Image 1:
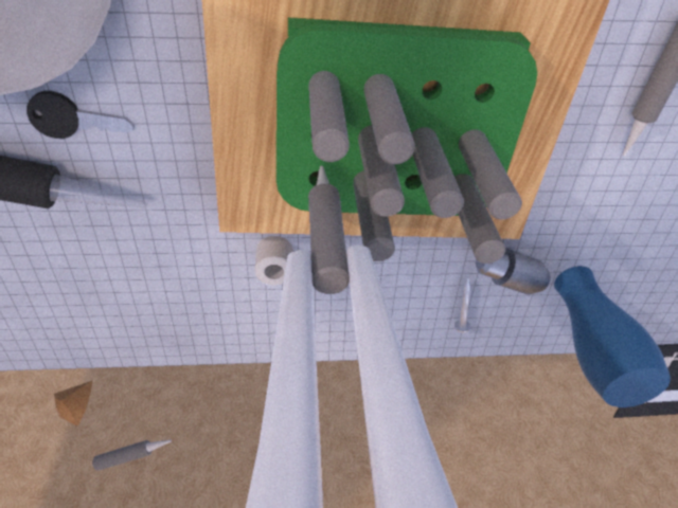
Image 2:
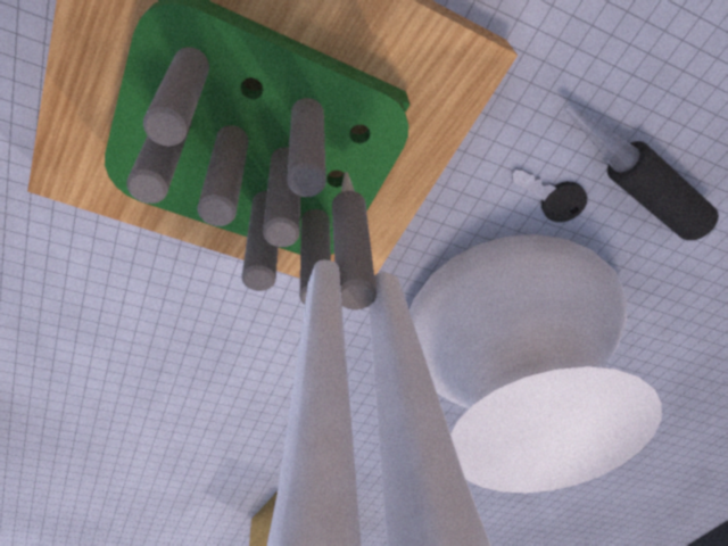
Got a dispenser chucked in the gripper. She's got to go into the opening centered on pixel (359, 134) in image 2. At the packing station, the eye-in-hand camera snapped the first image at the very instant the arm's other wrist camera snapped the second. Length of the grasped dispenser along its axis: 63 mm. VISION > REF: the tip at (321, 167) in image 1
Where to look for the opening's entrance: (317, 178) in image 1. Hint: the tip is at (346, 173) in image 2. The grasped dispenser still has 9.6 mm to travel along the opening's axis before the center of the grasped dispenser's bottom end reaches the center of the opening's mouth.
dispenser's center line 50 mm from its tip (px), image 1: (328, 253)
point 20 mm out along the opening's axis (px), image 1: (319, 207)
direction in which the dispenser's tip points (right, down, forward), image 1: [-0.07, -0.65, 0.76]
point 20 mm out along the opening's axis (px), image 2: (363, 162)
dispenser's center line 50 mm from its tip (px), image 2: (354, 265)
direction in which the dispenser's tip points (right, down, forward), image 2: [-0.07, -0.65, 0.76]
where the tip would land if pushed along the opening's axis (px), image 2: (345, 159)
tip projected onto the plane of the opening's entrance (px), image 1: (320, 154)

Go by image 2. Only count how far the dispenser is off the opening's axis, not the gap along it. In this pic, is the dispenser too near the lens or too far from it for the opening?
Too far

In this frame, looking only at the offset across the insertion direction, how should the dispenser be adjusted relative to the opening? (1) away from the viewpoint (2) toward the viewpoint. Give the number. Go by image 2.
2

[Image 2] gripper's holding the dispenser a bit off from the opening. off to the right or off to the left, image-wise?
to the left
